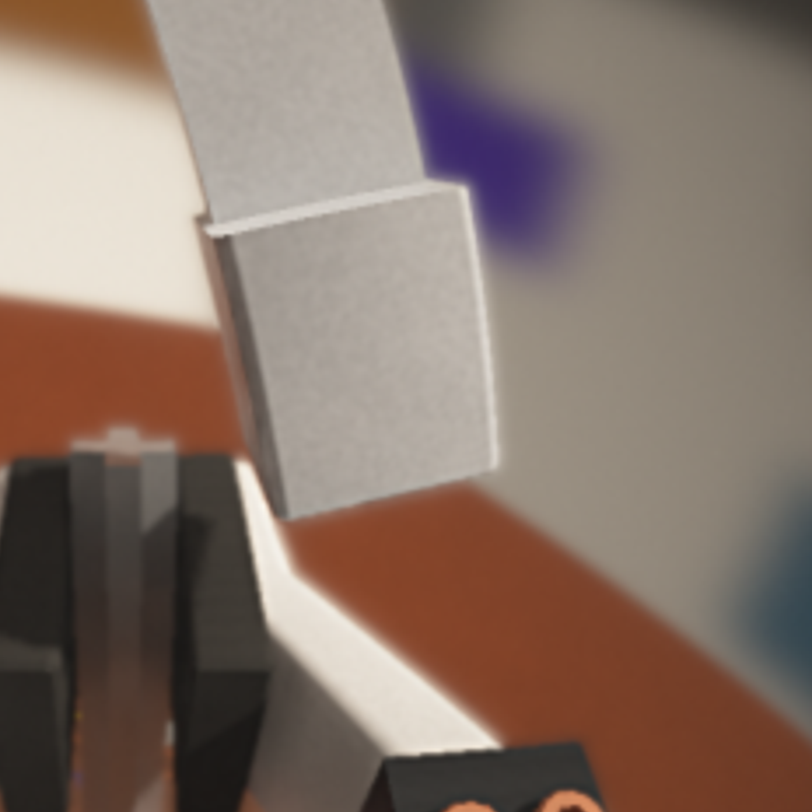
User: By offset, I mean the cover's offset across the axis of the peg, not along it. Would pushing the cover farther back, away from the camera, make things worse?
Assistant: No
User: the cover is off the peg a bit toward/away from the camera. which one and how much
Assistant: toward, 18.7 mm
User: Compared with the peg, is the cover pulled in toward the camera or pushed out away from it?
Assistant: Pulled in
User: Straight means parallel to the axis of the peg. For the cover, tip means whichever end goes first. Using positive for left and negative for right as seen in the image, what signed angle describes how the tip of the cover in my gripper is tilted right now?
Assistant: -13.2°
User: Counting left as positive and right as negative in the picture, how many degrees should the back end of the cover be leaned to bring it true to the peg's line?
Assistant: -13.2°
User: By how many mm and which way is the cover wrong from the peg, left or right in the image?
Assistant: 20.4 mm right
